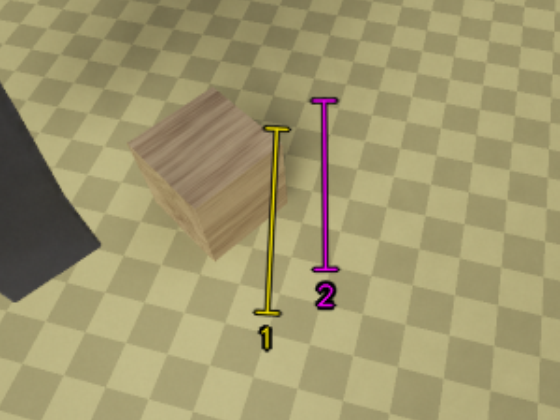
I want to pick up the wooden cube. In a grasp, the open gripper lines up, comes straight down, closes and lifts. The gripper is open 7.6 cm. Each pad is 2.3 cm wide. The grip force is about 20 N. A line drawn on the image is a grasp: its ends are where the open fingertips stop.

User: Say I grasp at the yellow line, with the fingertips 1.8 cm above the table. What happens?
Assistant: It slips out as the fingers close.
